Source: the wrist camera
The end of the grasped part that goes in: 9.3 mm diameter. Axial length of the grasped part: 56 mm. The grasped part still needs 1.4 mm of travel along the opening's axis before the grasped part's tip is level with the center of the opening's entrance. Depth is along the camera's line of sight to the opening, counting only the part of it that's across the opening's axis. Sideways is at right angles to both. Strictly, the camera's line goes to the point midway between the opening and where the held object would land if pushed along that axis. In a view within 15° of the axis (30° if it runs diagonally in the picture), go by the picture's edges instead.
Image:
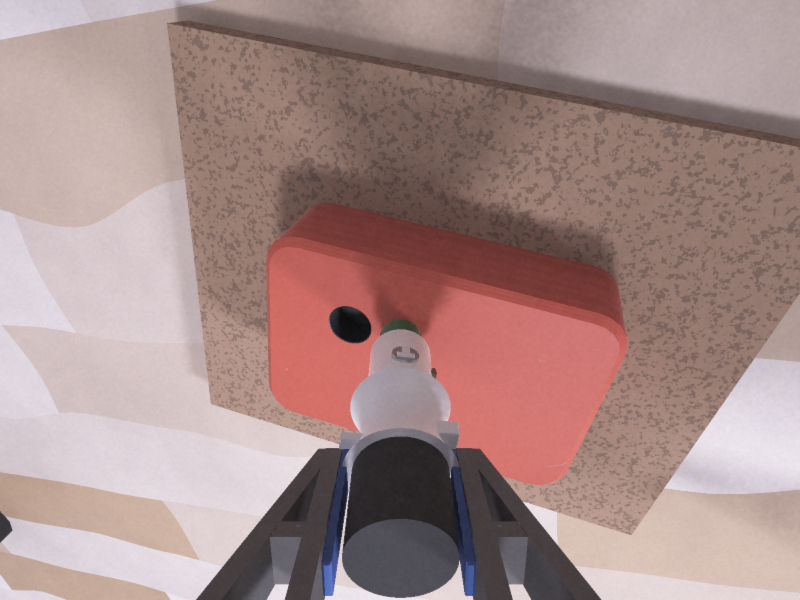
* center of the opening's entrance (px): x=349, y=325
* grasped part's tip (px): x=400, y=336
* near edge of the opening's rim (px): x=357, y=309
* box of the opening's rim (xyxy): [329, 306, 370, 342]
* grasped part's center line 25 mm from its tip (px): x=400, y=406
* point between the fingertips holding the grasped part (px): x=399, y=461
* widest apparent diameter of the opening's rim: 44 px
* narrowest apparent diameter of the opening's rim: 33 px
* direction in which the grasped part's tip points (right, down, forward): [0.00, -0.44, 0.90]
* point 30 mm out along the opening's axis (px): x=294, y=416
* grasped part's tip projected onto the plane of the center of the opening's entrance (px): x=402, y=332

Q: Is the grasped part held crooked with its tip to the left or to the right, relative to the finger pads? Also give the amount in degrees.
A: 0°

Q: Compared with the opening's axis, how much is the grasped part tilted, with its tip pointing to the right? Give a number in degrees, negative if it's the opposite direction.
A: -11

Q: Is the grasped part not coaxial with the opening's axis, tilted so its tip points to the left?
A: yes

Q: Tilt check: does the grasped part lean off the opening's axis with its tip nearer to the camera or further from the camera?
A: further

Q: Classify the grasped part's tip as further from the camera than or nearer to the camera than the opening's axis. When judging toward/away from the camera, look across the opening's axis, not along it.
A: nearer

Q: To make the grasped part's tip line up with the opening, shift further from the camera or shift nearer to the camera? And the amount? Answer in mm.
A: 5 mm further

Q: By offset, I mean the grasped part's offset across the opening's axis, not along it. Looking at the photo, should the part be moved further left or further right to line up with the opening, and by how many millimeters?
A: Further left, 11 mm

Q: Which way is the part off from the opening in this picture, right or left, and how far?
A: Right, 11 mm
